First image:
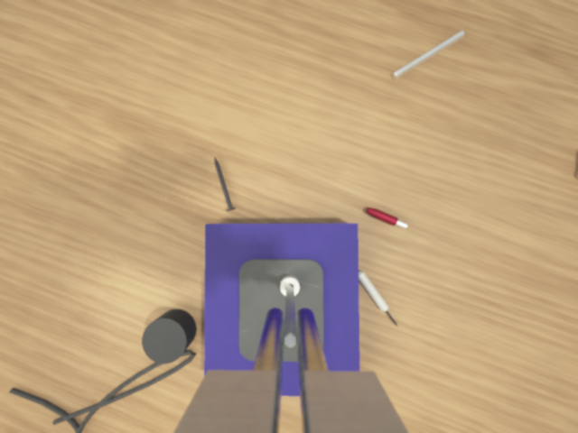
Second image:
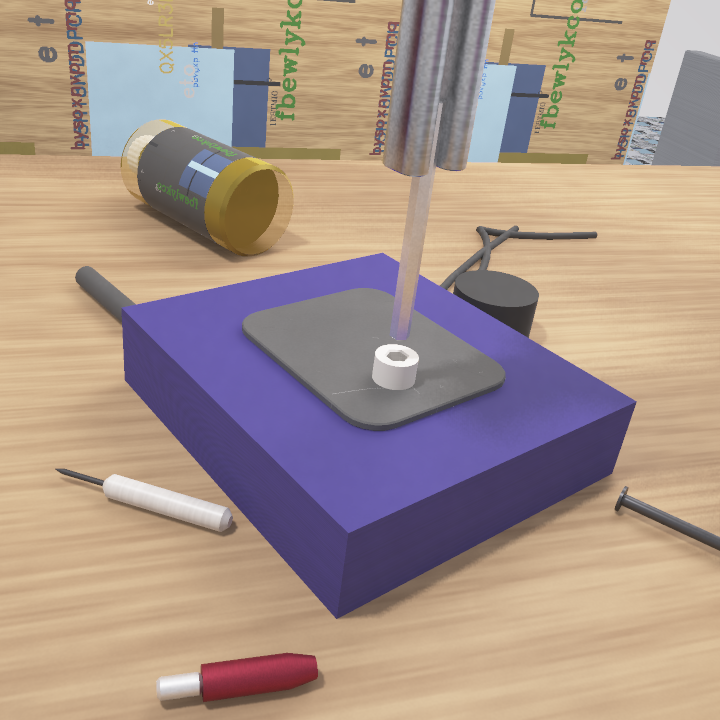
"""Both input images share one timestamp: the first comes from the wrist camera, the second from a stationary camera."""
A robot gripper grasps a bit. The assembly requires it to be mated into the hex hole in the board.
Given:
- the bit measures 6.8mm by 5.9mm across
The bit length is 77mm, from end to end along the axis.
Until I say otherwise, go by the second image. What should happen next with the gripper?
It's lined up and straight, so push it straight in.
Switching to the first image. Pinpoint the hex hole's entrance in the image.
[289, 287]
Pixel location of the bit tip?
[290, 290]
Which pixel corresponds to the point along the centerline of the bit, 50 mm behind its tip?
[290, 316]
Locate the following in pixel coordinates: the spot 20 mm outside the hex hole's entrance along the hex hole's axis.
[289, 295]
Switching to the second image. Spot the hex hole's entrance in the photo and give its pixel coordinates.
[397, 355]
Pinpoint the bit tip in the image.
[399, 336]
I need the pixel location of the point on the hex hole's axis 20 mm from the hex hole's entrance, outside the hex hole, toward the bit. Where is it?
[405, 302]
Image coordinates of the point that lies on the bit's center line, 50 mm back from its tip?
[421, 191]
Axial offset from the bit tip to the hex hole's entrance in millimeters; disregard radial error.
7.2 mm
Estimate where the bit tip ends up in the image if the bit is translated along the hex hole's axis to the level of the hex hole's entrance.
[396, 355]
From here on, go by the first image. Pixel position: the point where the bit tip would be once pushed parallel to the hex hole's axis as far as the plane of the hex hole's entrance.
[290, 287]
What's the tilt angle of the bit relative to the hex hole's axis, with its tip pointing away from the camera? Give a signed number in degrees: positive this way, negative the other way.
-0.1
